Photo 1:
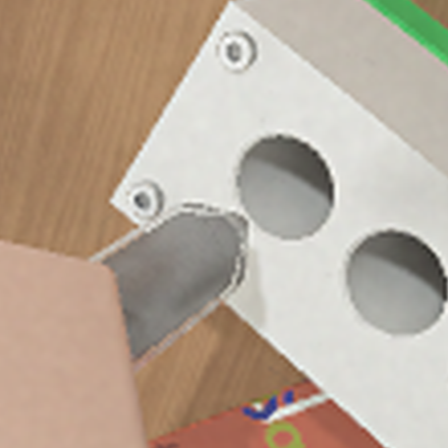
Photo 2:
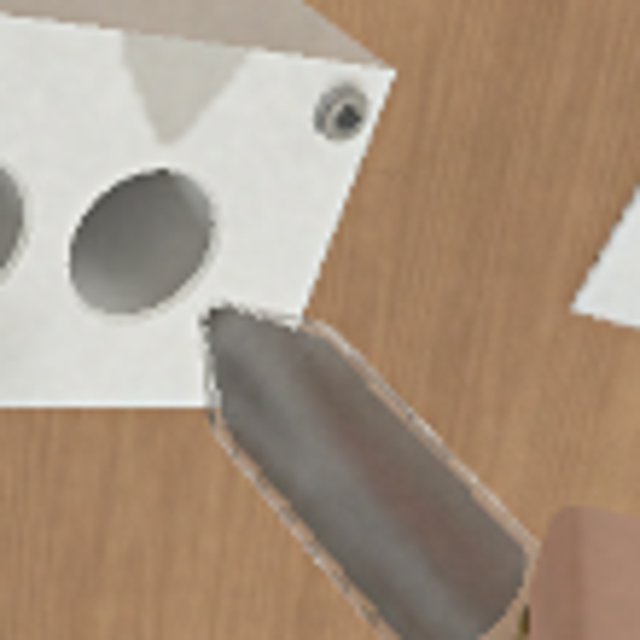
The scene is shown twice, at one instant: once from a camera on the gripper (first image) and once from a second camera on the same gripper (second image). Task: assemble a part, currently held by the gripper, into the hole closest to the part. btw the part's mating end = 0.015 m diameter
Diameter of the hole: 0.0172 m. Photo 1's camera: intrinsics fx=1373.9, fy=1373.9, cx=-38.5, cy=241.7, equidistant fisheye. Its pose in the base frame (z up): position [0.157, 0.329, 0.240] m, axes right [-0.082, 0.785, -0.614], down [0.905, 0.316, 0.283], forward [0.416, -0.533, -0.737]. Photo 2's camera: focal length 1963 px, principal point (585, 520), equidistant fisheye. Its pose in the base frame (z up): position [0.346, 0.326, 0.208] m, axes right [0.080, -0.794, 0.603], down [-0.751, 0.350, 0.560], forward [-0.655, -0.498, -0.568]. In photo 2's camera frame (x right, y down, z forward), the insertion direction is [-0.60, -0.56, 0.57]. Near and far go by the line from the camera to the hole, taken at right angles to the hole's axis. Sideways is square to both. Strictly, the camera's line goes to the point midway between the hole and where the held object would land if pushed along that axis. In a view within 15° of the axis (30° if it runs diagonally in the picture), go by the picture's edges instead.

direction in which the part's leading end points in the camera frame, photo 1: [0.58, -0.31, 0.76]
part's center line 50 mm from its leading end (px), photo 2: (488, 623)
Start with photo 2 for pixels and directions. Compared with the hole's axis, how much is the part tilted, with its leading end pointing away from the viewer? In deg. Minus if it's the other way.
2
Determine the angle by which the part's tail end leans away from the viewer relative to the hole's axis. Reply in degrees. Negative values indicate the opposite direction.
-2
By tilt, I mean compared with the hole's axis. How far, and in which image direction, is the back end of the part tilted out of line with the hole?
2° to the left
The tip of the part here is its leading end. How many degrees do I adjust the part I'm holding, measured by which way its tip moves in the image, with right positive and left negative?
-2°
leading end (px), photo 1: (237, 225)
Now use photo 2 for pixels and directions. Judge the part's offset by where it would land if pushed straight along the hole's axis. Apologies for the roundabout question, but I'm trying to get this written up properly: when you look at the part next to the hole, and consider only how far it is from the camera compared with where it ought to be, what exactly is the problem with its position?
It's too close to the camera
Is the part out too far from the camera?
No
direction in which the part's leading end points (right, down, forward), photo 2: [-0.57, -0.57, 0.60]
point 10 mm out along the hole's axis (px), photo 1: (255, 206)
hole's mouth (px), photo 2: (145, 246)
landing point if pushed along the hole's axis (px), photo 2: (141, 238)
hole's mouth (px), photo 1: (283, 189)
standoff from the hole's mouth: 16.3 mm
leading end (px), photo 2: (215, 315)
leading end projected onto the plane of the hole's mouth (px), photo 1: (284, 197)
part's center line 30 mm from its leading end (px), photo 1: (141, 294)
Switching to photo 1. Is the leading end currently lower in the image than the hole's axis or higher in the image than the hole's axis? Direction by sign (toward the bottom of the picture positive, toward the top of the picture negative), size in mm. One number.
1.1
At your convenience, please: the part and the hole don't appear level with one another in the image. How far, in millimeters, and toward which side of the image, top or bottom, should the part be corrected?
Toward the top, 1.1 mm
